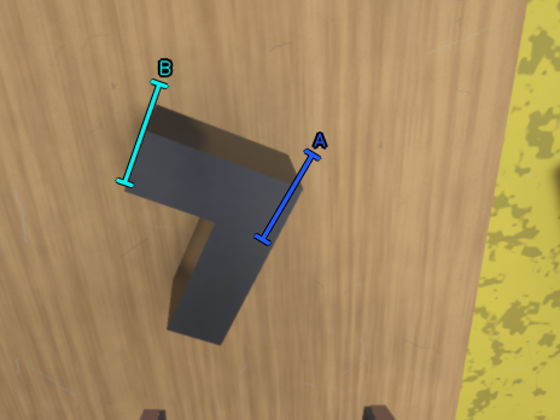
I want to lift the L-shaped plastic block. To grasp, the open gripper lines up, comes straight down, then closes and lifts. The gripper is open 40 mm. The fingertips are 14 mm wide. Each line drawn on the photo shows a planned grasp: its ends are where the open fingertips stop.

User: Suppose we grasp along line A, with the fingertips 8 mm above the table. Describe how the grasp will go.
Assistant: A finger hits the L-shaped plastic block on the way in.
